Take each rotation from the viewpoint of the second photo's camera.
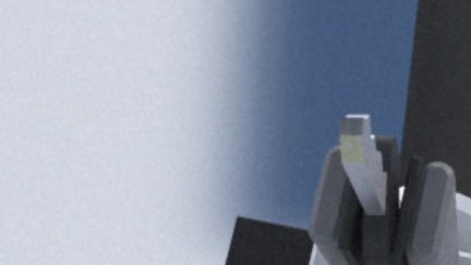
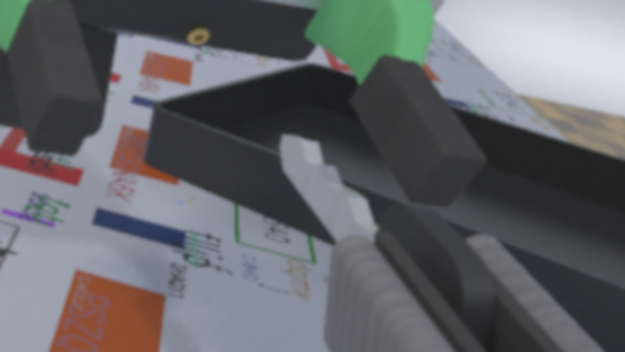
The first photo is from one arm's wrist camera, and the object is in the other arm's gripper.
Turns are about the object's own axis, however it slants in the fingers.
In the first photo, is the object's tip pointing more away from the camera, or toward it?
toward
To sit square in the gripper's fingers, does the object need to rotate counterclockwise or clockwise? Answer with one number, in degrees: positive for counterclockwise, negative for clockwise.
+9
